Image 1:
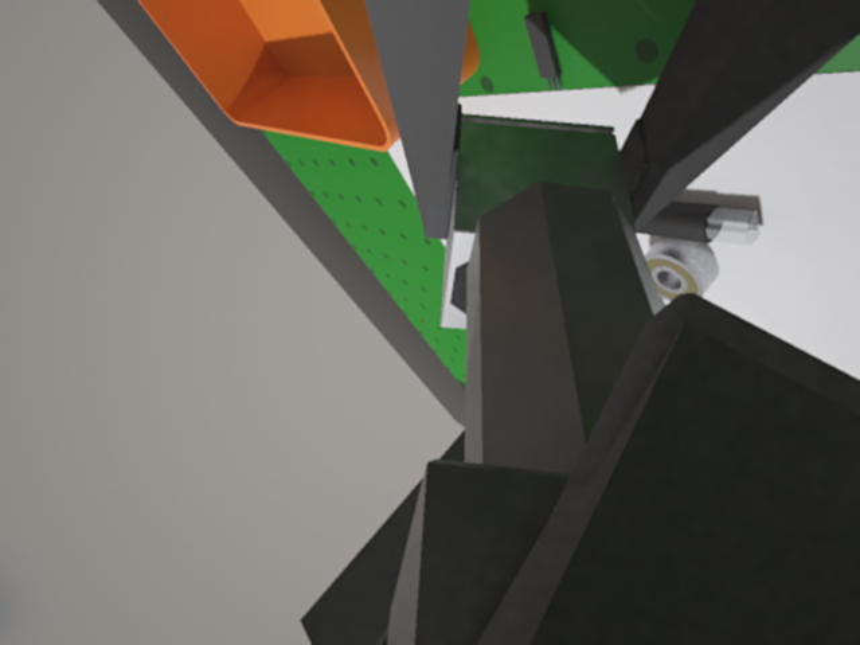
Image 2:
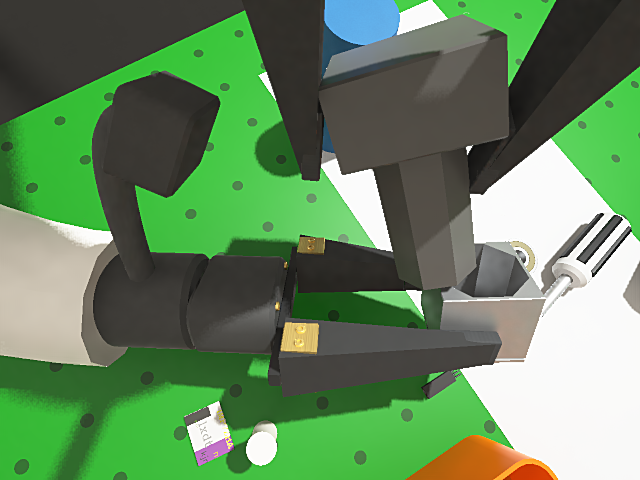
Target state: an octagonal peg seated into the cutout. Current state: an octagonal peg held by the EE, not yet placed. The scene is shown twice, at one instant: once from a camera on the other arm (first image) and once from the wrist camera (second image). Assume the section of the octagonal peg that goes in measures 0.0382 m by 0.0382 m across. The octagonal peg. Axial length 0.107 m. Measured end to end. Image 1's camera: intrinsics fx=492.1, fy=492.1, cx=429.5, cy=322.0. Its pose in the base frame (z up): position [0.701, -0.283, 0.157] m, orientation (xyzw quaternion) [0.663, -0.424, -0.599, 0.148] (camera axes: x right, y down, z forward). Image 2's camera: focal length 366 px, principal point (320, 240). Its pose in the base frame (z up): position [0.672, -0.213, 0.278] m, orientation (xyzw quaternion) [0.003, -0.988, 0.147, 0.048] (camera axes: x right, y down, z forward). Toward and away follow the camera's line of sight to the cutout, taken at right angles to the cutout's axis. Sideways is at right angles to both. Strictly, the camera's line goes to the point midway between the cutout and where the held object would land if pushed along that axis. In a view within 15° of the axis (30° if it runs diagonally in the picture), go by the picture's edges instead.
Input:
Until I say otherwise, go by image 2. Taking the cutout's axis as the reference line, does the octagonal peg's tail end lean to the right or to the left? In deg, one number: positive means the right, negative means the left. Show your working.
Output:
Leading end at (434, 263)
50 mm back along its center line: (420, 180)
If it were straight, that would be at (443, 176)
The difference has a component of 21.6 px to the left
At about 2.3 px/mm, that's 21.6 / 2.3 = 9.4 mm
Its tail end leans asin(9.4 / 50) = 11° that way, so its leading end points to the right
Final answer: -11
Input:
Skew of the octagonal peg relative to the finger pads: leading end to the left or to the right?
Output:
Right
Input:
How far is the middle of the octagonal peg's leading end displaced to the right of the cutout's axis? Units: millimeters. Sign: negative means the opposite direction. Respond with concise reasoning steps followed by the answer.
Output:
Leading end at (434, 263), cutout at (479, 268)
Gap along the axis ≈ 4.0 mm
Pushed straight in, it lands at (433, 269)
Its miss has a component of 44.6 px to the left
Scale that way ≈ 2.02 px/mm
Offset = 44.6 / 2.02 = 22.1 mm
Final answer: -22.1
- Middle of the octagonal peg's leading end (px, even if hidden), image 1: (548, 252)
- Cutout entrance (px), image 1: (526, 292)
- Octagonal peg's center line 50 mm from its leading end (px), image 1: (578, 428)
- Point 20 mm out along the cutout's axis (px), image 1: (529, 352)
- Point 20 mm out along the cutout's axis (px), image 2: (485, 237)
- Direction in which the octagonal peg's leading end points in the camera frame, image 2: [0.29, 0.79, 0.54]
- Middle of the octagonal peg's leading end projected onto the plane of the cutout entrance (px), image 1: (547, 239)
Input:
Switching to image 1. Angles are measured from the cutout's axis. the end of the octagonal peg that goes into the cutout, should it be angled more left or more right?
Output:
right
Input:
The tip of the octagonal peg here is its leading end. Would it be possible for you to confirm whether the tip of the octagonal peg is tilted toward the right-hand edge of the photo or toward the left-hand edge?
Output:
It is tilted toward the left-hand edge.
